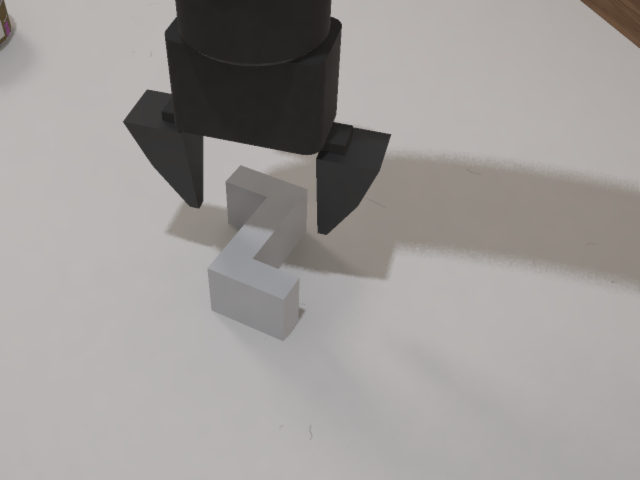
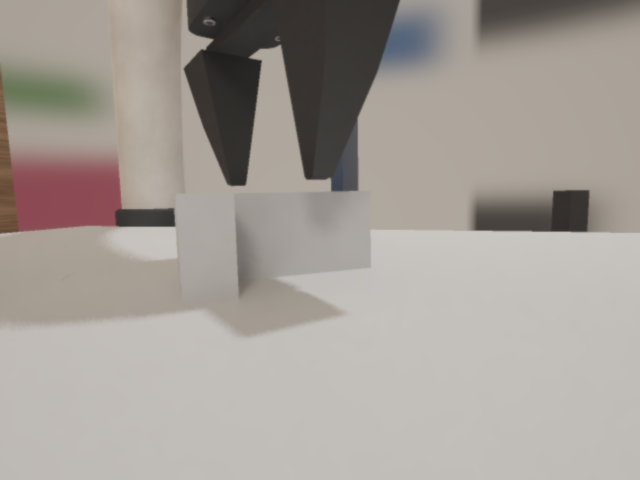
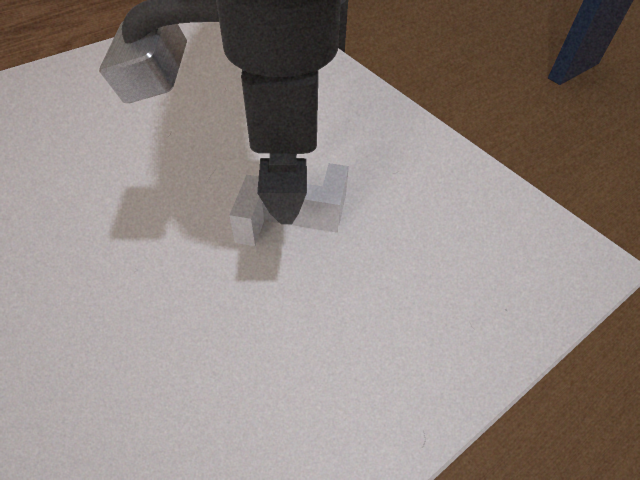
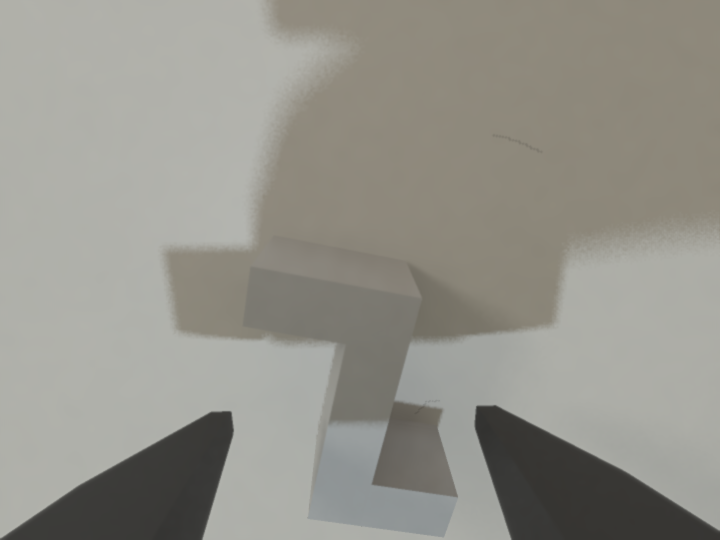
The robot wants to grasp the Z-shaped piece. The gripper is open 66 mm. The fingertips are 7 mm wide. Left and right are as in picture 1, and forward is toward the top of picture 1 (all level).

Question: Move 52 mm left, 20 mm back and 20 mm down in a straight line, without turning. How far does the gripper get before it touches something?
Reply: About 34 mm
